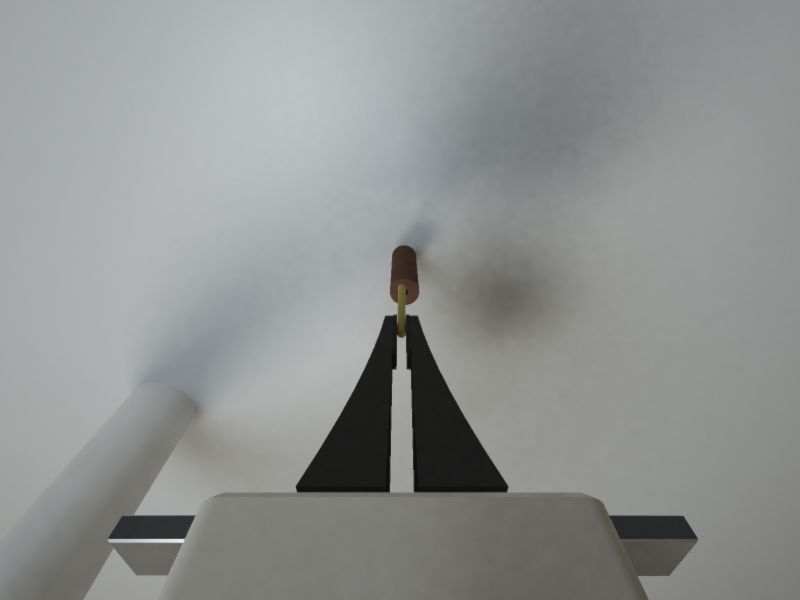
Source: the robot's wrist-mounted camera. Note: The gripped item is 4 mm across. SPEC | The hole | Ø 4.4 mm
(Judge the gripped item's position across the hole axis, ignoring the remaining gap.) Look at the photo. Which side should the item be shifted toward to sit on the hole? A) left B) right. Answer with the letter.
B
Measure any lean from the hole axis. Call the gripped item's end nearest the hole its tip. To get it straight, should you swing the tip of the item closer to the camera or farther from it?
closer
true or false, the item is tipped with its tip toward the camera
false
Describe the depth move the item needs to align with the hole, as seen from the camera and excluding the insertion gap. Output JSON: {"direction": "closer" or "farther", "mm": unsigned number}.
{"direction": "farther", "mm": 8}
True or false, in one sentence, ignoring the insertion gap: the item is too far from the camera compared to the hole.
False, it is not too far from the camera.
